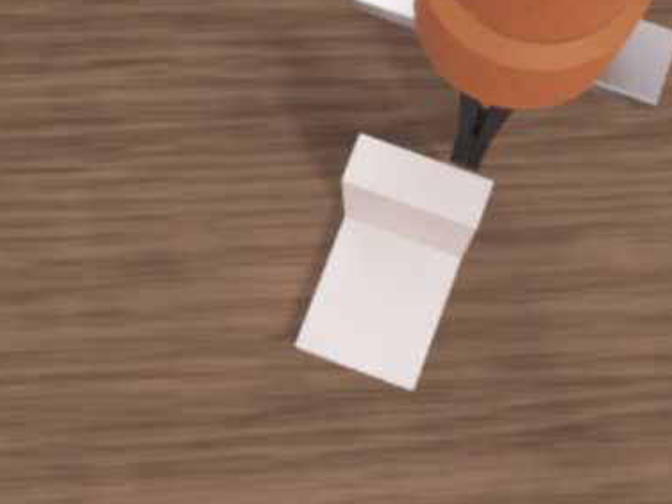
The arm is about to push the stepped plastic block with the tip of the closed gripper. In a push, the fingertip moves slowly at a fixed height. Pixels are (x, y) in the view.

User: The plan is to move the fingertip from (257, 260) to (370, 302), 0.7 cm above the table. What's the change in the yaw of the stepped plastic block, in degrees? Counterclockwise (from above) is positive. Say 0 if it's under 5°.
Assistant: 32
